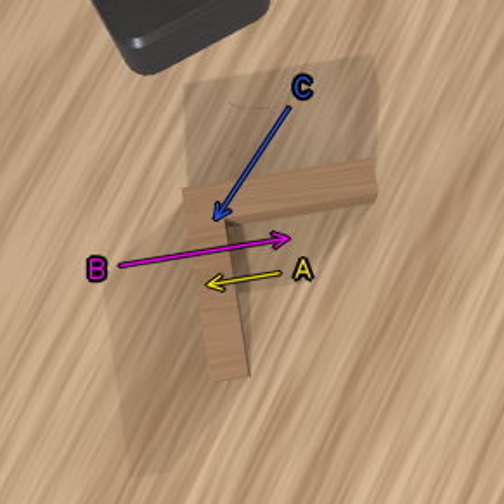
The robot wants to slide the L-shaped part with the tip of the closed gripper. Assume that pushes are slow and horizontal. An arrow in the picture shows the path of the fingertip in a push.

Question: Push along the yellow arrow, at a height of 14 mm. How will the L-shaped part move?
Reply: It slides, and turns clockwise by about 10° (seen from above).
